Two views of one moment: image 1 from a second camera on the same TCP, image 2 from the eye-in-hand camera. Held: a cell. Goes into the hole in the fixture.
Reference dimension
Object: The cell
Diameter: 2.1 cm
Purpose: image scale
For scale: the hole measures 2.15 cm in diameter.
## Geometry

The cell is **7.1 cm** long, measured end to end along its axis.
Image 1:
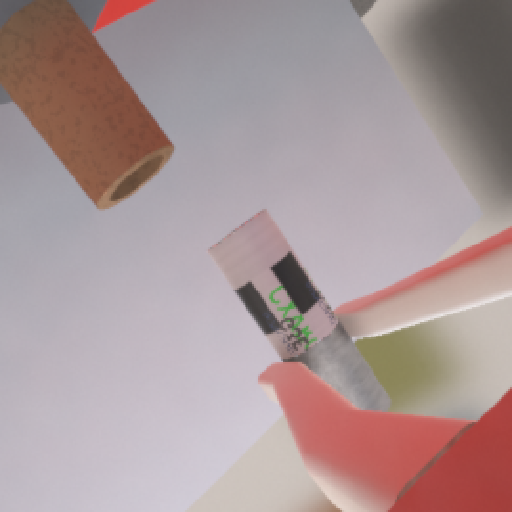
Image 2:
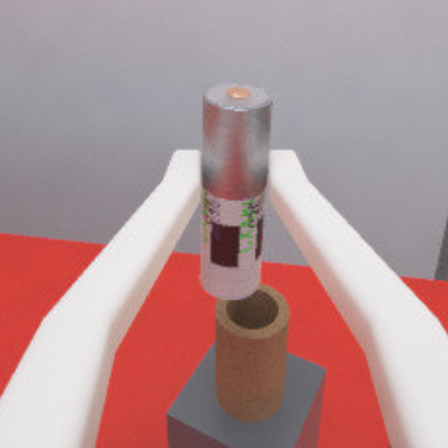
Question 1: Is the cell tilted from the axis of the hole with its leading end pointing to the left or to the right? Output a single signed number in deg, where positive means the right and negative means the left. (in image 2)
-1.7
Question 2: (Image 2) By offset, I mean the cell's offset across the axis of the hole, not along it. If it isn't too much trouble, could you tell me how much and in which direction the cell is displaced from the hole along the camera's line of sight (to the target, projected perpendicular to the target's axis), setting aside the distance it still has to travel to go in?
18 mm toward the camera
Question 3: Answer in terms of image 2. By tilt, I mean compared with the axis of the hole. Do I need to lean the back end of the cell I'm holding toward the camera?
Yes.
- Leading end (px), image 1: (235, 229)
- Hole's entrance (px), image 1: (136, 179)
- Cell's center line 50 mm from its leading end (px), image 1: (327, 366)
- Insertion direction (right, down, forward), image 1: [-0.61, -0.77, -0.17]
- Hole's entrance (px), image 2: (252, 308)
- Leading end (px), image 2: (229, 279)
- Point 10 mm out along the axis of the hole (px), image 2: (252, 289)
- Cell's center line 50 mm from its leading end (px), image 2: (235, 153)
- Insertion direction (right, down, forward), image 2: [0.00, 0.91, 0.42]
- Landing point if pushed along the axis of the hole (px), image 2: (229, 342)
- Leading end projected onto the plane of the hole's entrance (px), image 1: (169, 138)
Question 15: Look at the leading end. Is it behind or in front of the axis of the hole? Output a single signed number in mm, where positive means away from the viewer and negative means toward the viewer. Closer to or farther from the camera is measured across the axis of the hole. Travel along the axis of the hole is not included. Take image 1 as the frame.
-13
